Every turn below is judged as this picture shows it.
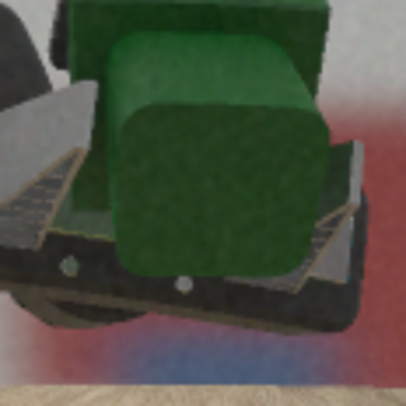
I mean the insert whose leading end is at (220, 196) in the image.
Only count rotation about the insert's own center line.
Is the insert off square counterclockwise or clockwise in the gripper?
Counterclockwise
